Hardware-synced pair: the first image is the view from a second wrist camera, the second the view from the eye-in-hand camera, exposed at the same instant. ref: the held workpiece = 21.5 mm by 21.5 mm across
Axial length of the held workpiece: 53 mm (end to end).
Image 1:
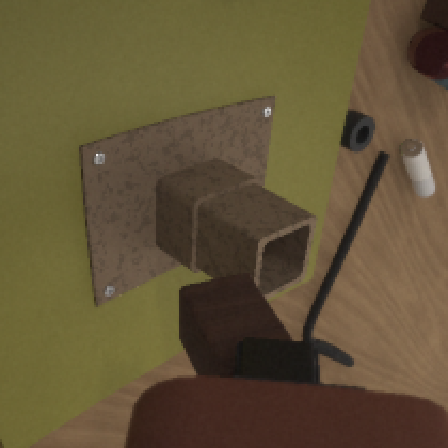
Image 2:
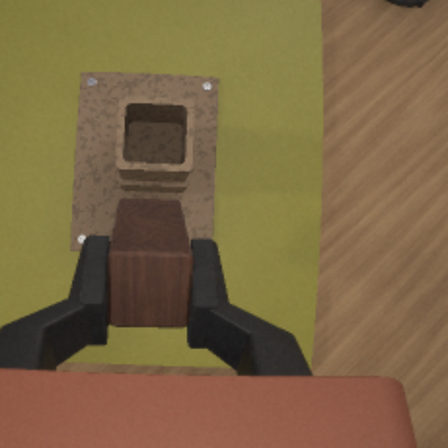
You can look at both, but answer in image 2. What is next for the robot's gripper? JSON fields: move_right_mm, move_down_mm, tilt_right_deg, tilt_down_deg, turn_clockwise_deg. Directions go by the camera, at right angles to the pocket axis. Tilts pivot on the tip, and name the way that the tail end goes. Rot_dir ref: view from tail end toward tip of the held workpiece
{"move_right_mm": 2.2, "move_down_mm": -34.8, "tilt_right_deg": 0, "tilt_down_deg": -21, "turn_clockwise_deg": 1}
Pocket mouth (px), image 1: (284, 261)
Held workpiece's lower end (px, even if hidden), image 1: (212, 305)
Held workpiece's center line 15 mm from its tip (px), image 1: (231, 338)
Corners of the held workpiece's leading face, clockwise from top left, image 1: (181, 286), (246, 273), (241, 323), (181, 337)
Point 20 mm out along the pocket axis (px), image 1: (329, 290)
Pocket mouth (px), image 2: (155, 133)
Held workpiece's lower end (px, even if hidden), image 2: (148, 227)
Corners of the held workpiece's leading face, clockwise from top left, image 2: (121, 199), (178, 201), (175, 254), (120, 253)
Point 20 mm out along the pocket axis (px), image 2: (156, 119)
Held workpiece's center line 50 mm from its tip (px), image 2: (149, 287)
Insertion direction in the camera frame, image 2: [-0.05, -0.11, 0.99]
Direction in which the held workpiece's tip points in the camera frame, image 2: [-0.05, -0.46, 0.89]
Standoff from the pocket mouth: 0.38 cm
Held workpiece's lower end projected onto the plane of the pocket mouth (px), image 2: (148, 228)
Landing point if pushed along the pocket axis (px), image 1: (204, 299)
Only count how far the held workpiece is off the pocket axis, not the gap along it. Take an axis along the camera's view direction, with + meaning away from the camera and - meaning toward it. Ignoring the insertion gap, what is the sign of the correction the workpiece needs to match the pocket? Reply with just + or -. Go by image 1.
+
